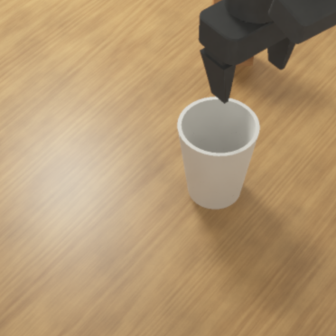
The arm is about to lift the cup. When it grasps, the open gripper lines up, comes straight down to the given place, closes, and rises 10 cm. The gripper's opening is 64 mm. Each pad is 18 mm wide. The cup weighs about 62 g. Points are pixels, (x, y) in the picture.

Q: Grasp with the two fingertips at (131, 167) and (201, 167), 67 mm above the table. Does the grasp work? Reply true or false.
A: false
